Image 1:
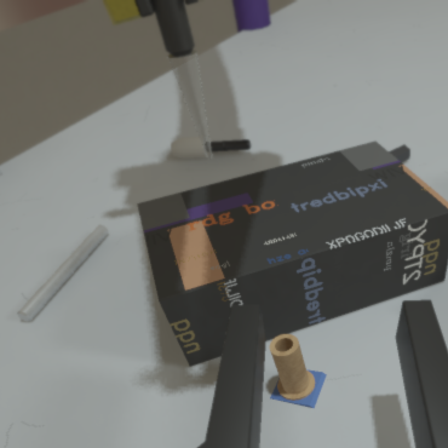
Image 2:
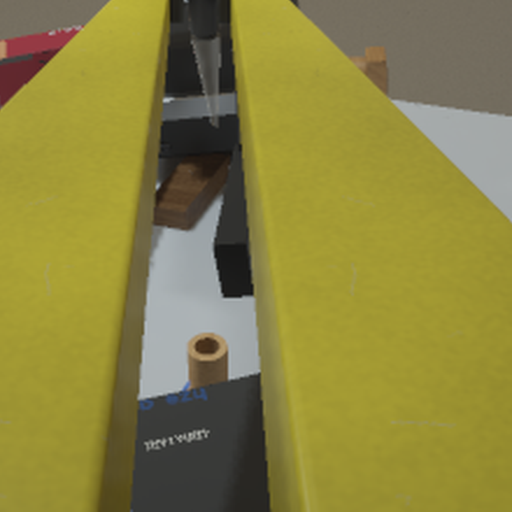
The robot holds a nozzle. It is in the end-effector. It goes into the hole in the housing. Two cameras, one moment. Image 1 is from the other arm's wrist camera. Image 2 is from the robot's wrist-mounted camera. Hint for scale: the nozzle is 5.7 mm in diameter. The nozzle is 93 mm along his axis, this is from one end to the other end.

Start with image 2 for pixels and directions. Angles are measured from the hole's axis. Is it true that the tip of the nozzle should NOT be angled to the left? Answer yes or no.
no
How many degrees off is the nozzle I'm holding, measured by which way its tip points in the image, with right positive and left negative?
4°
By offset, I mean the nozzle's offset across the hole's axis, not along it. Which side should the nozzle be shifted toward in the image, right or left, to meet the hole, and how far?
Left, 3.5 mm
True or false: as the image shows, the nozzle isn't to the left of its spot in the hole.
True
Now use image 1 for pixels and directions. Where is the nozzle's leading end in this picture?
[210, 158]
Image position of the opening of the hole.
[284, 344]
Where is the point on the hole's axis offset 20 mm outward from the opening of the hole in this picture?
[270, 299]
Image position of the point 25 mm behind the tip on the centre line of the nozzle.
[173, 22]
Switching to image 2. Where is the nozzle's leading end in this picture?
[215, 125]
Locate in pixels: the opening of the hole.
[207, 346]
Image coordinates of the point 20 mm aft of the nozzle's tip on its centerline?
[205, 35]
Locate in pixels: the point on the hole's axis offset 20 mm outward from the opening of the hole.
[204, 288]
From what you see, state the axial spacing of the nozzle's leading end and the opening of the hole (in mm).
64.0 mm
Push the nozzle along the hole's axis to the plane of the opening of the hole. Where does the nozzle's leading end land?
[221, 345]
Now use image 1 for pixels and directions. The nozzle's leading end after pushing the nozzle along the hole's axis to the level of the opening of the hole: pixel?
[273, 347]
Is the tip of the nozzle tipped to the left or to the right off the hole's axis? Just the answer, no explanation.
Left
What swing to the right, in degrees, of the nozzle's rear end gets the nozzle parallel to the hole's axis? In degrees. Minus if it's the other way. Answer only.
-4
